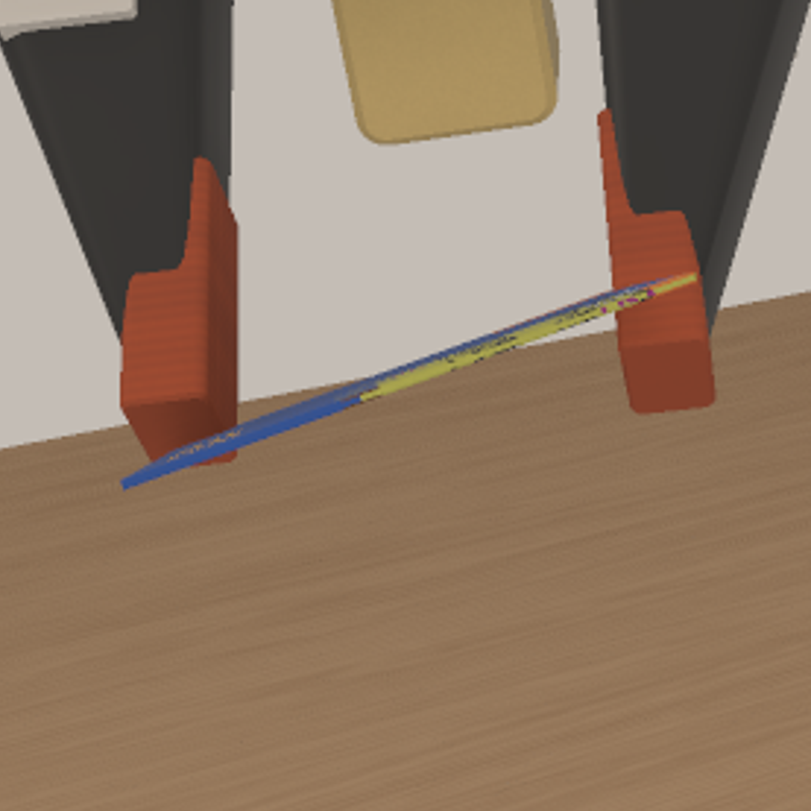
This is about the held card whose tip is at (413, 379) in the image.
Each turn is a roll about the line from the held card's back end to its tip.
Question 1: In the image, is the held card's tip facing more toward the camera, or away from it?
Toward
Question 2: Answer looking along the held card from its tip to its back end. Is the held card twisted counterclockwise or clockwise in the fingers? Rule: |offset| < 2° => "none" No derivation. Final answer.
Counterclockwise
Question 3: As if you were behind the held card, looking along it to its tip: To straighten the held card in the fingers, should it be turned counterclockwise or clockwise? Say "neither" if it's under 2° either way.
Counterclockwise
